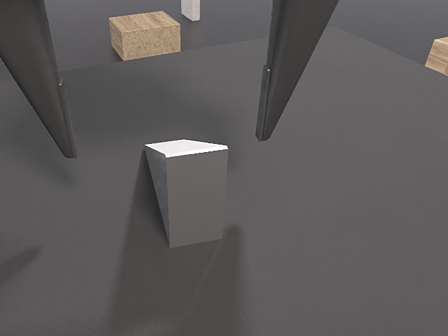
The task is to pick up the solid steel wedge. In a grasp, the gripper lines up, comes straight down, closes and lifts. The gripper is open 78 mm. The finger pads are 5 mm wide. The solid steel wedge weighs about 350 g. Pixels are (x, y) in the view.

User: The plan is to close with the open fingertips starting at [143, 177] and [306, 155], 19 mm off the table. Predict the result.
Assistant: It's held firmly, and lifts cleanly.
